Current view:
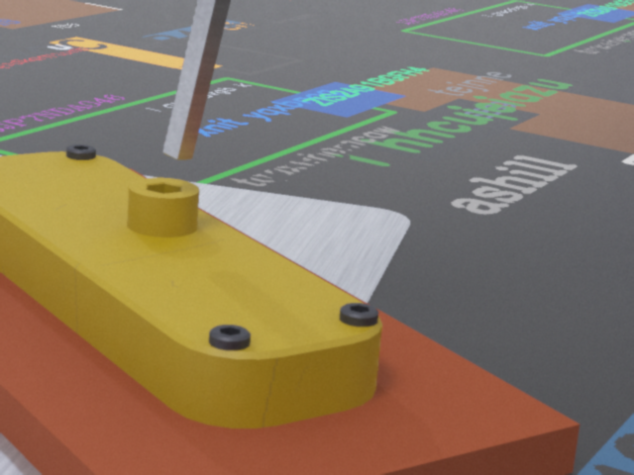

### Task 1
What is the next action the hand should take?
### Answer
Swing the gripped bit's back end 9.3° to the left and 10.8° further from the camera, pivoting on its tip. Shift the gripped bit 2 mm to the left and 2 mm further from the camera. Then slide it straight in.
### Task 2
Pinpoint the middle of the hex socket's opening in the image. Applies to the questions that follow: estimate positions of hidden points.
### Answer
[164, 187]
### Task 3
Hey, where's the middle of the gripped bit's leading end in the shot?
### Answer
[177, 153]
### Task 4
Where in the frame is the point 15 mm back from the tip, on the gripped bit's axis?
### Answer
[197, 69]
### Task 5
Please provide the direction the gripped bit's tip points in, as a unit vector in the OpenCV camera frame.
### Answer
[-0.25, 0.85, 0.46]
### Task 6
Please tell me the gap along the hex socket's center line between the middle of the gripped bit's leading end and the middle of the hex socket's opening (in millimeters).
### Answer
7
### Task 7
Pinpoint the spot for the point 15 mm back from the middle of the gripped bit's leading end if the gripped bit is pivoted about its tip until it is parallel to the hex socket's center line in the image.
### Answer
[182, 62]
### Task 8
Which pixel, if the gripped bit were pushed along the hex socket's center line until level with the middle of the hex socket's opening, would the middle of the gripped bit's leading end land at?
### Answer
[175, 192]
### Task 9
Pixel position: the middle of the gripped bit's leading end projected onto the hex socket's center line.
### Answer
[166, 148]
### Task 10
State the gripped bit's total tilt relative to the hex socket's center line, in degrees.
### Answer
14.2
